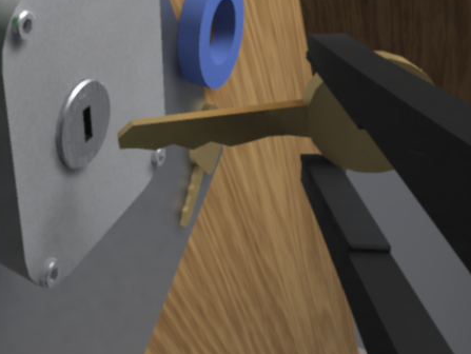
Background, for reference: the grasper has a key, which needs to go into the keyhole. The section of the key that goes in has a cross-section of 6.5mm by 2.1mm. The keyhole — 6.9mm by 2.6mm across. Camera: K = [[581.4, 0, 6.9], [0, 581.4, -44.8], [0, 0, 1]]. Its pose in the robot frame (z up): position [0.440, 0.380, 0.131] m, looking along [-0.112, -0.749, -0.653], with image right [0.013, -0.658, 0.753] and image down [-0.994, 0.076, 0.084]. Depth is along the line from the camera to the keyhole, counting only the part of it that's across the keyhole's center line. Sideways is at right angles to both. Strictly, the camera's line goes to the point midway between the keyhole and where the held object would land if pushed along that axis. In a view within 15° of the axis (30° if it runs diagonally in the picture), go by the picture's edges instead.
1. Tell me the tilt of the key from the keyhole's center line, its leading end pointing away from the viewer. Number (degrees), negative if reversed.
-24
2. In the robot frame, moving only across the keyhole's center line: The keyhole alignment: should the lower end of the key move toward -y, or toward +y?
-y
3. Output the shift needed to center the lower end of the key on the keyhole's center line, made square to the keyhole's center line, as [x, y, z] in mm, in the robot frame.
[0.3, -1.9, 0.0]
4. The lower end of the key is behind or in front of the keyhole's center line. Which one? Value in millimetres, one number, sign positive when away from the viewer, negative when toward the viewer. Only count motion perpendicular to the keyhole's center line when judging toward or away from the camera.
-1.6
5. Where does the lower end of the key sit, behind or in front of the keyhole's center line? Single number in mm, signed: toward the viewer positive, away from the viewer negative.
1.6
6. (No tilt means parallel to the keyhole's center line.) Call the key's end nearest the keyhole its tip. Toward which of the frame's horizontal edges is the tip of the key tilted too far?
Toward the bottom edge
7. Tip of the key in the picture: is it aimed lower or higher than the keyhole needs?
lower
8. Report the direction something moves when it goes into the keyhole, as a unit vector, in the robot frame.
[0.00, 0.00, -1.00]
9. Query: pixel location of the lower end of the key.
[118, 140]
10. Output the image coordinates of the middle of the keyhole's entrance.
[87, 124]
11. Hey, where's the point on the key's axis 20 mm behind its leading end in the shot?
[234, 127]
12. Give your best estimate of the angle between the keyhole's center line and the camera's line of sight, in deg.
60
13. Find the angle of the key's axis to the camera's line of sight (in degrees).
87
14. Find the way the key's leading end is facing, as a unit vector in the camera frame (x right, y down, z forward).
[-0.97, 0.17, 0.18]
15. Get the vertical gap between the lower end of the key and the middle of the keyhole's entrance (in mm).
7.8
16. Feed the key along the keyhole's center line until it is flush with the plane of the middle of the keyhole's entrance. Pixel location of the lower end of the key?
[81, 128]
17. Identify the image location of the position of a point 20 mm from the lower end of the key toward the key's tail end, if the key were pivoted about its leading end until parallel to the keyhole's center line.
[230, 178]
